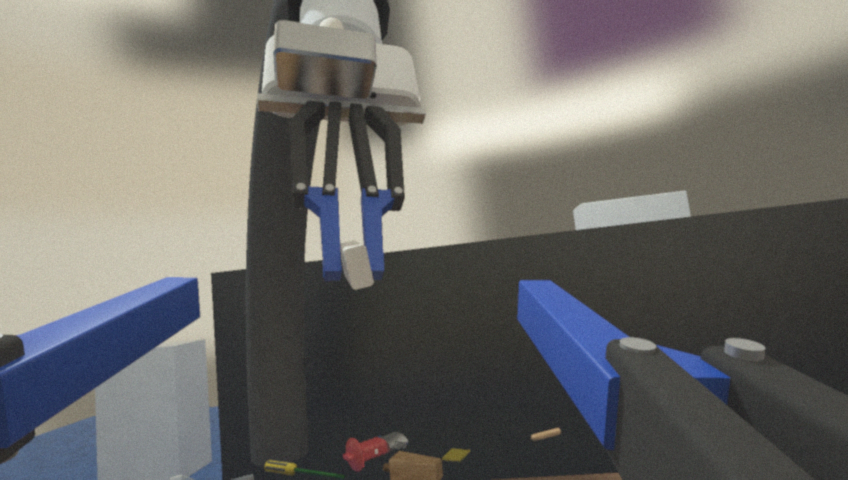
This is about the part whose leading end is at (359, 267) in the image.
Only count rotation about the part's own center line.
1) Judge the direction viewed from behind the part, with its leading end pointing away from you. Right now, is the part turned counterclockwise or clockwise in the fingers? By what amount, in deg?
13° clockwise
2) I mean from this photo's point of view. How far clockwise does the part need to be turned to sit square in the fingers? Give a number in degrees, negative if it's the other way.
13
